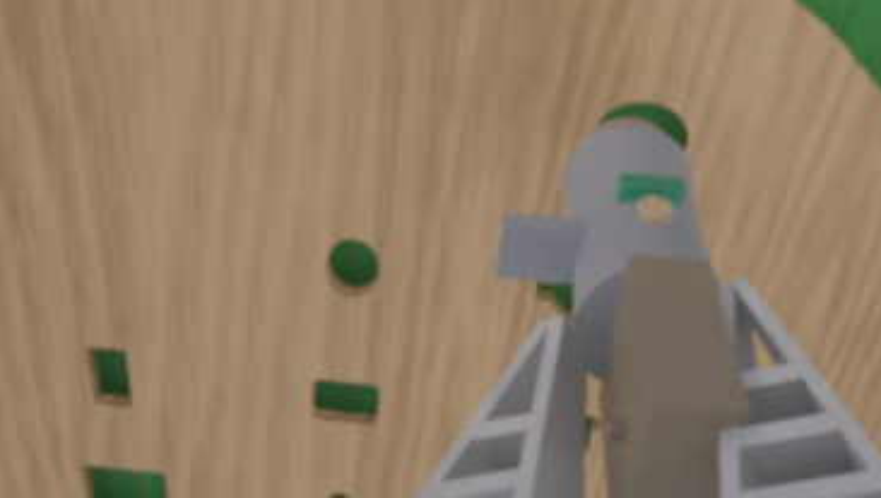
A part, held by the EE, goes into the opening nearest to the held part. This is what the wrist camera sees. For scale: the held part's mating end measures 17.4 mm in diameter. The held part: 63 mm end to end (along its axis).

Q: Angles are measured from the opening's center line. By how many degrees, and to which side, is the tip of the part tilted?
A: 6° to the left
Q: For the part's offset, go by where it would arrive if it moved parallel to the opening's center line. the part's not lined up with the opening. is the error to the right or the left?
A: to the left
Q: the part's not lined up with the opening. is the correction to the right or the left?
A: to the right
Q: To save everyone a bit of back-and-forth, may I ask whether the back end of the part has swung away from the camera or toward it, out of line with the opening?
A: Toward
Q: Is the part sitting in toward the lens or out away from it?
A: in
